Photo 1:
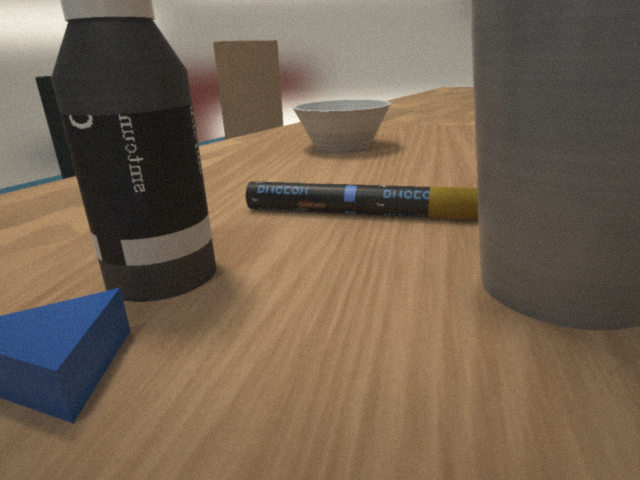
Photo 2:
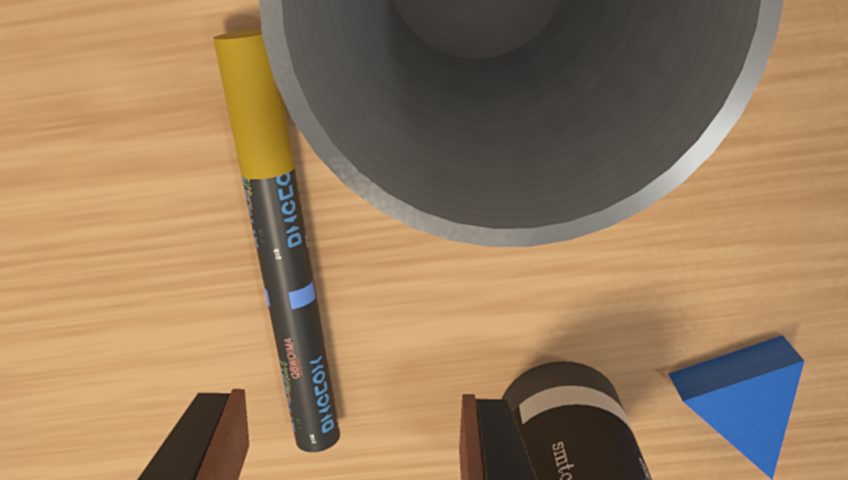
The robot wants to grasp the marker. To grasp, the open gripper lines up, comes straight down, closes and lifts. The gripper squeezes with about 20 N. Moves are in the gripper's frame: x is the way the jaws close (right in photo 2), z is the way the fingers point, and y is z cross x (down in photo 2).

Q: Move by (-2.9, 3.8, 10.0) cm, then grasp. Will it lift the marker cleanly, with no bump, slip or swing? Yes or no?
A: No

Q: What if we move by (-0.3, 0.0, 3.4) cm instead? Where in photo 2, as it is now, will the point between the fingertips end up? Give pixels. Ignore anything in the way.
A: (355, 321)

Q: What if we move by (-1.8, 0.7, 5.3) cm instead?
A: (300, 306)

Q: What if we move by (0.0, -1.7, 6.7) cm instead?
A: (376, 192)

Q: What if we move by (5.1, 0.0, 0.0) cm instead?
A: (643, 425)
